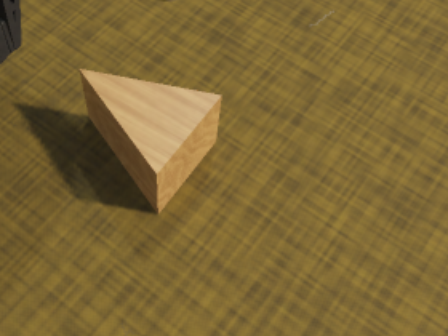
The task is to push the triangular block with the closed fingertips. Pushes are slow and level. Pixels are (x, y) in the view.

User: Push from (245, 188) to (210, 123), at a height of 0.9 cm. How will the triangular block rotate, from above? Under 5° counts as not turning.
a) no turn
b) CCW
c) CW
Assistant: b
